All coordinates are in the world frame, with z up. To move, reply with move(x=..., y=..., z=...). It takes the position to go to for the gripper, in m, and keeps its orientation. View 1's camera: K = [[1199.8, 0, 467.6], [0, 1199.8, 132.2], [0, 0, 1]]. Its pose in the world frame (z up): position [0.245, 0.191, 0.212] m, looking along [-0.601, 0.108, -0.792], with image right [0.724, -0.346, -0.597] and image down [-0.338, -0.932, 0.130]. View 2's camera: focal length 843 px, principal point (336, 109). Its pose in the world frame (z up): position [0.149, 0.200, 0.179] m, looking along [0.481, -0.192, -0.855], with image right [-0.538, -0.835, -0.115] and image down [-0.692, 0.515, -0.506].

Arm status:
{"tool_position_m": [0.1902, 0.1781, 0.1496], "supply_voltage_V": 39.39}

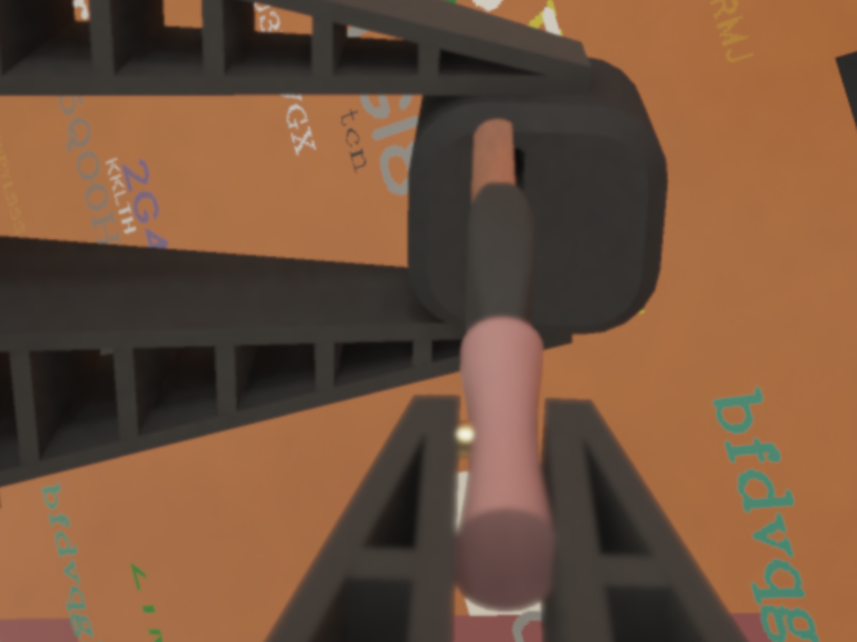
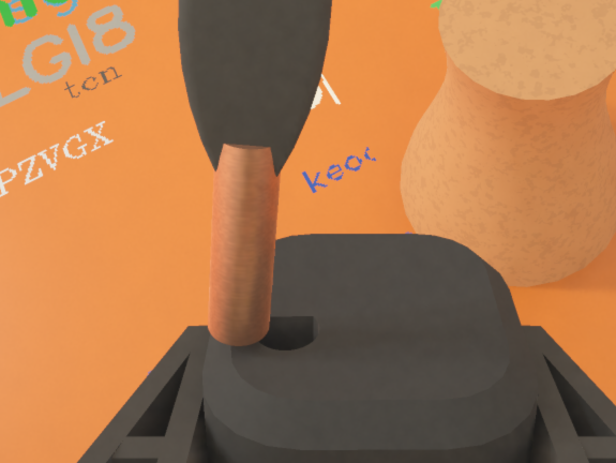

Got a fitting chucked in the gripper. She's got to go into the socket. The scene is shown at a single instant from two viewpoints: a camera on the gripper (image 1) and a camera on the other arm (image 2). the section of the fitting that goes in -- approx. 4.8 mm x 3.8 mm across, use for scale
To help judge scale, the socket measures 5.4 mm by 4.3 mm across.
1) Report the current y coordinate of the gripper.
0.1781 m

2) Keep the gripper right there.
move(x=0.1902, y=0.1781, z=0.1496)

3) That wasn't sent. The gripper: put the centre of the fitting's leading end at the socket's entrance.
move(x=0.1886, y=0.1750, z=0.1475)
